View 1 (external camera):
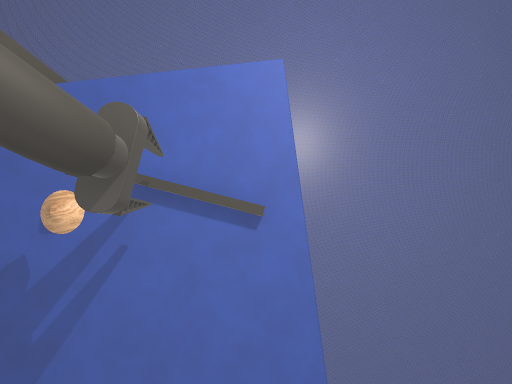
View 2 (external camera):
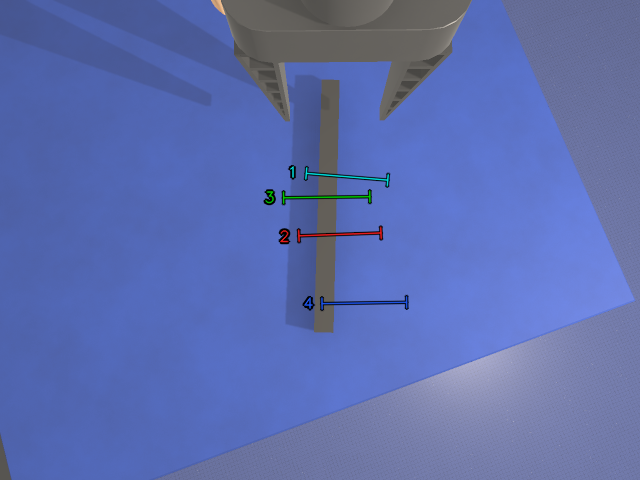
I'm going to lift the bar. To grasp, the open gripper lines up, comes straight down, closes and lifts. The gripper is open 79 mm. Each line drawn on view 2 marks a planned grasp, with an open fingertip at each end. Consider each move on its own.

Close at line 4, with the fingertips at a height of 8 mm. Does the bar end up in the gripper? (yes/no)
no

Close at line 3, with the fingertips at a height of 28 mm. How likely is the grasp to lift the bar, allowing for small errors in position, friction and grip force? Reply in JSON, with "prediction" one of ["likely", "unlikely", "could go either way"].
{"prediction": "unlikely"}
